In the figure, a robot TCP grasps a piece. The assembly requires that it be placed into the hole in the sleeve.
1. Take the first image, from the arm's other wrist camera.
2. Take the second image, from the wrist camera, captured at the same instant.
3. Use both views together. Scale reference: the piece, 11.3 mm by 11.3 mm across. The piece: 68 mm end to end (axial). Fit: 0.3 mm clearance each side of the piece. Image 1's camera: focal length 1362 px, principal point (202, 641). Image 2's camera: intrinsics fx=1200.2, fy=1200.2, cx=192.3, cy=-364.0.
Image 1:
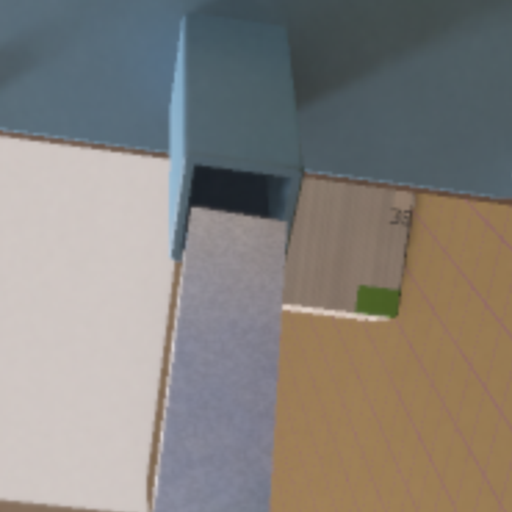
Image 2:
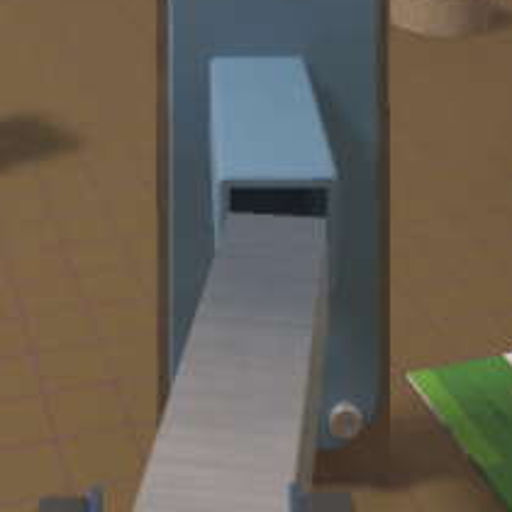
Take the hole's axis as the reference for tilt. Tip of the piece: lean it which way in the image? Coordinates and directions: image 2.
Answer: Left
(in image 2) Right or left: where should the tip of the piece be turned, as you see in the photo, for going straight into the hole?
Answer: left
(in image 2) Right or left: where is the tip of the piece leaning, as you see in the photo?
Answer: right
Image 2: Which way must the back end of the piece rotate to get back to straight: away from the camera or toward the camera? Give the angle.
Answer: Away from the camera, 5°
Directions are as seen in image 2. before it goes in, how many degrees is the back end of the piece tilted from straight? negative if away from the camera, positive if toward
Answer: +5°
